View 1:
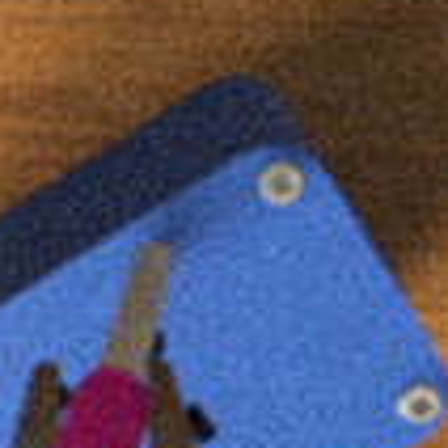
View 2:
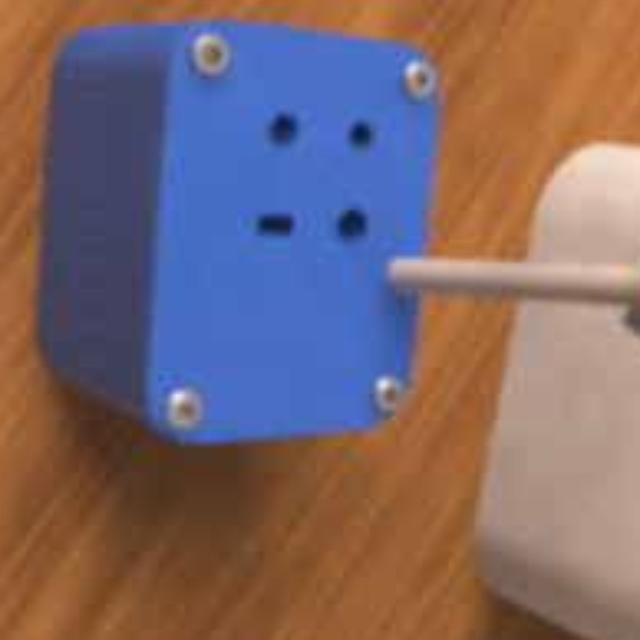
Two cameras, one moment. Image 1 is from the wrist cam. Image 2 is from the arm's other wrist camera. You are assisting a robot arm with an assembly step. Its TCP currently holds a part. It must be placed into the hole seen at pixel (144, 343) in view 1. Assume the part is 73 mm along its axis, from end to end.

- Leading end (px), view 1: (153, 259)
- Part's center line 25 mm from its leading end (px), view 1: (134, 324)
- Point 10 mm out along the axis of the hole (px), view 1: (148, 372)
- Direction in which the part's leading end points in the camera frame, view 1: [0.10, -0.34, 0.94]
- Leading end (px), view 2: (398, 275)
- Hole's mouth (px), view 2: (352, 227)
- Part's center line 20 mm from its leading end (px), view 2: (495, 280)
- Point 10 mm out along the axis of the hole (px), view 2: (393, 235)
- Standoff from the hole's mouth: 1 mm
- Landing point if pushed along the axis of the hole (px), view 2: (395, 274)
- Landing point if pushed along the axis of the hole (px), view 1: (152, 258)
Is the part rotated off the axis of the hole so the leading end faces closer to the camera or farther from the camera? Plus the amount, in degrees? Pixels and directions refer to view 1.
3° farther
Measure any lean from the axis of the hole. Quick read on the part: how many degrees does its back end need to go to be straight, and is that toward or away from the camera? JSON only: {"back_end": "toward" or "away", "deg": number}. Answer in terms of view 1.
{"back_end": "away", "deg": 3}
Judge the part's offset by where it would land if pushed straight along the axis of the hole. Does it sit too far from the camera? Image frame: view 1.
No.
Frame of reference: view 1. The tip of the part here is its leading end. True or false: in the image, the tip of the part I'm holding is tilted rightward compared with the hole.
True
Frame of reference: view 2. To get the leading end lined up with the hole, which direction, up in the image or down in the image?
Up
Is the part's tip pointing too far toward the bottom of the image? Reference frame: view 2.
Yes
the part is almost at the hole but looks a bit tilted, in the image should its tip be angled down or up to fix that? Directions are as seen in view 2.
its tip should be angled up.
